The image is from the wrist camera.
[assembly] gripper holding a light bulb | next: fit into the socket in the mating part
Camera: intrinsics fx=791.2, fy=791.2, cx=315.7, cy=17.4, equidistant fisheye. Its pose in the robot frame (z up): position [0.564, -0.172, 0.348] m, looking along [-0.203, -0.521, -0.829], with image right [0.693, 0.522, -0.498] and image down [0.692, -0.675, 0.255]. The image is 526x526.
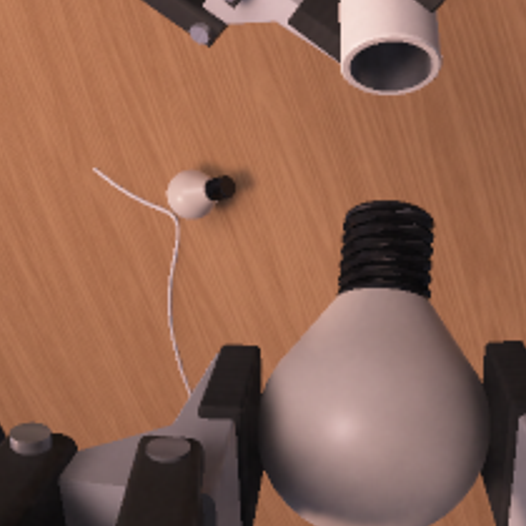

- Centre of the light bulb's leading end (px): (389, 218)
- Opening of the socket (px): (391, 67)
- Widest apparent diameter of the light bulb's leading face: 88 px
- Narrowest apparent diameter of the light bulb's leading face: 38 px
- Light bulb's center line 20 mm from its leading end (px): (380, 344)
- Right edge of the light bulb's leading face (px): (433, 220)
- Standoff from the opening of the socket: 29.2 mm
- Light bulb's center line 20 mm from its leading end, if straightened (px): (393, 344)
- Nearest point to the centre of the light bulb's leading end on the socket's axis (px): (398, 220)
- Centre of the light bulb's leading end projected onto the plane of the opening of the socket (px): (383, 65)
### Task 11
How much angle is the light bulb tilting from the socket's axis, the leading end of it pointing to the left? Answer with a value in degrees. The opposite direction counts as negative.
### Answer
-5
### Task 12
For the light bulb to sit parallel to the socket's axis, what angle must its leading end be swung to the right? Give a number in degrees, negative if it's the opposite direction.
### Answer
-5
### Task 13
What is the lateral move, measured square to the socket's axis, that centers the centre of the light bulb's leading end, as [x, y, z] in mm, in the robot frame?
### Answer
[1.2, 0.3, -1.0]
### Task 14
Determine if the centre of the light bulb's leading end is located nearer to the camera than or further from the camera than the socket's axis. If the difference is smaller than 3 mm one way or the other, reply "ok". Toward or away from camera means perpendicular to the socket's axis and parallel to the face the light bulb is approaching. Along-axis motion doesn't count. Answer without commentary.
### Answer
ok
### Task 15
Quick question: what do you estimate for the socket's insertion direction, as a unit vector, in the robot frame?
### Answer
[-0.65, 0.19, -0.74]
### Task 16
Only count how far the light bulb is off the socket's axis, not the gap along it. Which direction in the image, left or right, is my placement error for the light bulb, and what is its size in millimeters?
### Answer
Left, 1.4 mm
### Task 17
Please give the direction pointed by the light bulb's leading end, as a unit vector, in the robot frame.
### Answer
[-0.58, 0.24, -0.78]
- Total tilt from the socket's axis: 5 degrees
